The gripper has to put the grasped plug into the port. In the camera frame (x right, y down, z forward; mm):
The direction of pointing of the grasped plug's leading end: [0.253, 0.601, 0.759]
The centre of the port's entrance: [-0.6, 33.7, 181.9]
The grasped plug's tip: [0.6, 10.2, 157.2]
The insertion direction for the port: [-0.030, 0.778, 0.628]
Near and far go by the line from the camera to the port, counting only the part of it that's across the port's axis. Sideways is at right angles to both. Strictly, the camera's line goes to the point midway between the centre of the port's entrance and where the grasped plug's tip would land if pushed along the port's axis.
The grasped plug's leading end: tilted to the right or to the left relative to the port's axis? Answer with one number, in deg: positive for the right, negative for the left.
16
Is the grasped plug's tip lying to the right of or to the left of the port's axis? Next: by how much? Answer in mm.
0 mm
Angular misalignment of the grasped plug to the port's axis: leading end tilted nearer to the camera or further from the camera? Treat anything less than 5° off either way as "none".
further
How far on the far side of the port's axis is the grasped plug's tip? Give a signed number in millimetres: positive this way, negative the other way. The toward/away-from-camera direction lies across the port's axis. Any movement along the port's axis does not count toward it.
-4
